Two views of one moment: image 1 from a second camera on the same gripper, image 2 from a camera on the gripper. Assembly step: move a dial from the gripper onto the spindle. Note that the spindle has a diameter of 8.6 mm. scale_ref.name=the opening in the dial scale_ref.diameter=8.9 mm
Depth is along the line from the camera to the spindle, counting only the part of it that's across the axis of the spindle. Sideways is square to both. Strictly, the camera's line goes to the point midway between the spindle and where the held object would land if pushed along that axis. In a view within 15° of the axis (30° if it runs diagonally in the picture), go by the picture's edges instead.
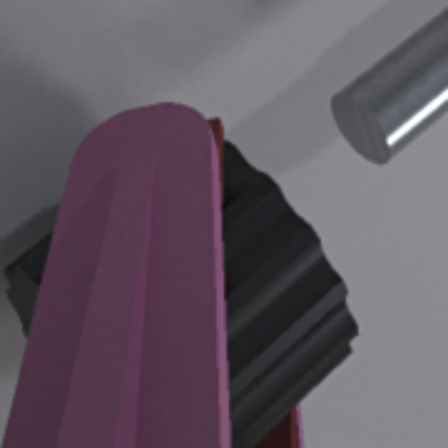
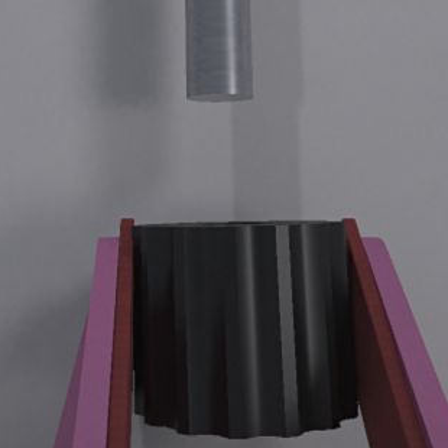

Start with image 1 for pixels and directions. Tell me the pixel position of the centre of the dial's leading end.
(262, 241)

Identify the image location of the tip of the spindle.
(360, 129)

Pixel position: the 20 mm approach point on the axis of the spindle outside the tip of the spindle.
(212, 248)

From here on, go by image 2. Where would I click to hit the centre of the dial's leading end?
(237, 223)

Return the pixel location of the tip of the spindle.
(219, 98)

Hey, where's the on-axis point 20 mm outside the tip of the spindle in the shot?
(223, 259)

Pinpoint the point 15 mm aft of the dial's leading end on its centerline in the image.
(243, 353)

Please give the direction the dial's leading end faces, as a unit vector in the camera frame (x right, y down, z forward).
[-0.02, -0.98, 0.21]

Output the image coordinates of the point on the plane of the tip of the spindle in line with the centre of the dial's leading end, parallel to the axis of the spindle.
(234, 96)

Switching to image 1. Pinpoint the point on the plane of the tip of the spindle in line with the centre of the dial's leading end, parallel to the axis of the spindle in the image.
(375, 148)

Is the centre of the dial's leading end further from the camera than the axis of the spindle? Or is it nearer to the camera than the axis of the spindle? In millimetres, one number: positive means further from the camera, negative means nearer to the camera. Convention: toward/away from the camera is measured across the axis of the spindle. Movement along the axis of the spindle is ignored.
0.0

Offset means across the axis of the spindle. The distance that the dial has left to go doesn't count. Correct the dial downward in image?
No

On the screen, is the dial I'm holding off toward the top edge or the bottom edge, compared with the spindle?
bottom

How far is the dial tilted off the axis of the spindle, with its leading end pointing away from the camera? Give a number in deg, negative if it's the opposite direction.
-0.6
